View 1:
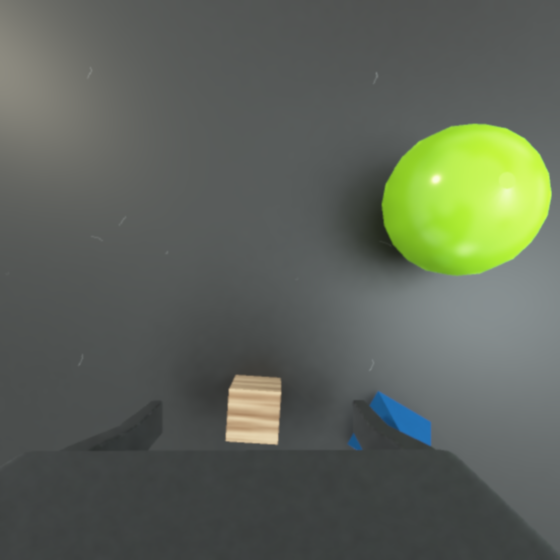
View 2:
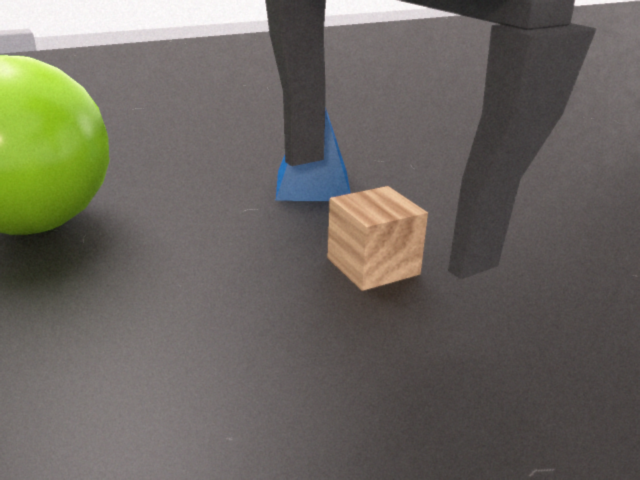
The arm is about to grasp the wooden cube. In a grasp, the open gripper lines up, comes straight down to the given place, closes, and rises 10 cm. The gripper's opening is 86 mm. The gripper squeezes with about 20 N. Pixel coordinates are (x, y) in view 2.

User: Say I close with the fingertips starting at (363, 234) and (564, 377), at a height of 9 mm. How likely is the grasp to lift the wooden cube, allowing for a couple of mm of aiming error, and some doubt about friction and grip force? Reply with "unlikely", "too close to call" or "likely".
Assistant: unlikely
